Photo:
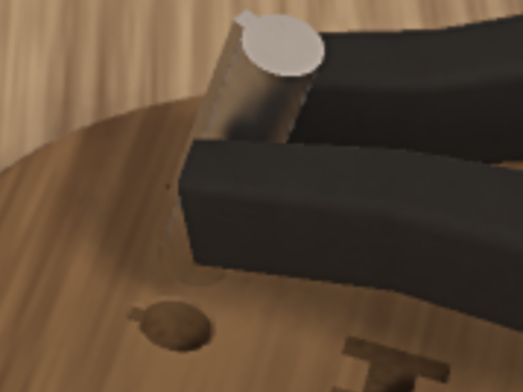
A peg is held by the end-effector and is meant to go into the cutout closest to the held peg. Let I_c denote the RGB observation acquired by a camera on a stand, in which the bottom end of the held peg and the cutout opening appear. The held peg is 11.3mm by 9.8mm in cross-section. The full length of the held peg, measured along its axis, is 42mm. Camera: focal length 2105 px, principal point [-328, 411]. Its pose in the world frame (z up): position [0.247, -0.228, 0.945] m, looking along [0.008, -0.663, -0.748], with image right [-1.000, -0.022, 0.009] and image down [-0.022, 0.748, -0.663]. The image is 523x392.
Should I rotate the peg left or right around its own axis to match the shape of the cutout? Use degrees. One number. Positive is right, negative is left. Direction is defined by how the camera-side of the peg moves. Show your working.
Across its bottom, its midline runs from [162, 233] to [227, 283]
Matched to the cutout, that would run from [154, 243] to [235, 271]
So it's rolled about 23° left
Answer: +23
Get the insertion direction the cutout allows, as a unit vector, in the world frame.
[0.00, 0.00, -1.00]
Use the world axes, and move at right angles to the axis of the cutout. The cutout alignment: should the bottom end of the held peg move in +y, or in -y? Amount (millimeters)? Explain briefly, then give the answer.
Move right ≈ 0.0 mm, along [-0.95, 0.31, 0.00]
Move away from the camera ≈ 0.0 mm, along [-0.31, -0.95, 0.00]
y: 0.0 × 0.31 + 0.0 × -0.95 = 0.0 mm
Answer: 0.0 mm
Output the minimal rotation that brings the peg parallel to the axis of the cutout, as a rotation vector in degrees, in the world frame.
[9, 2, 0]
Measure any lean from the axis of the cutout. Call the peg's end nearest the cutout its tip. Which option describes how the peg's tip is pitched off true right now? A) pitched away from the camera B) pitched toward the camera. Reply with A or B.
A
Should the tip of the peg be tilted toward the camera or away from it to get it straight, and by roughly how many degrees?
Toward the camera, 8°
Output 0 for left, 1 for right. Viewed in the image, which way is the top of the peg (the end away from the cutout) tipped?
1
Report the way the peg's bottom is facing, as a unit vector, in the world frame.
[0.03, -0.16, -0.99]
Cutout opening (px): [176, 323]
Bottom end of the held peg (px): [194, 257]
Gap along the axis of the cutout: 12.8 mm
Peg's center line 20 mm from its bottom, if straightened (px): [225, 145]
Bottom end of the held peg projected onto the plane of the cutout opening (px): [176, 323]
